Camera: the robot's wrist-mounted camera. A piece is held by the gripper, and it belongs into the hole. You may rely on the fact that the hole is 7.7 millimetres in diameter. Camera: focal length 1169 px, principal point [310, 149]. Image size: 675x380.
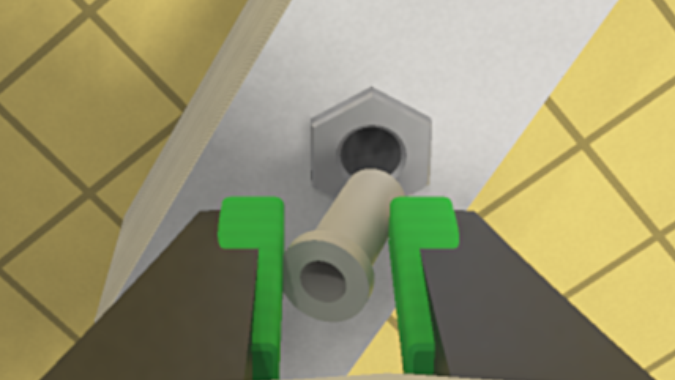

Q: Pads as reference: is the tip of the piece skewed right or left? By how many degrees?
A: Right, 20°
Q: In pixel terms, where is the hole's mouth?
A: [371, 156]
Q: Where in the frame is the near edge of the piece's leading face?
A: [372, 169]
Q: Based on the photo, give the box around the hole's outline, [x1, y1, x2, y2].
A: [340, 129, 401, 183]
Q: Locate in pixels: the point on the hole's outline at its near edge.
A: [368, 129]
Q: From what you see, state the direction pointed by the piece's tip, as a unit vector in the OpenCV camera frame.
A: [0.33, -0.43, 0.84]
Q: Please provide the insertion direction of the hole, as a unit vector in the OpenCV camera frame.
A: [0.00, -0.45, 0.89]
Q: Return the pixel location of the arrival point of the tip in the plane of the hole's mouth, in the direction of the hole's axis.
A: [370, 156]
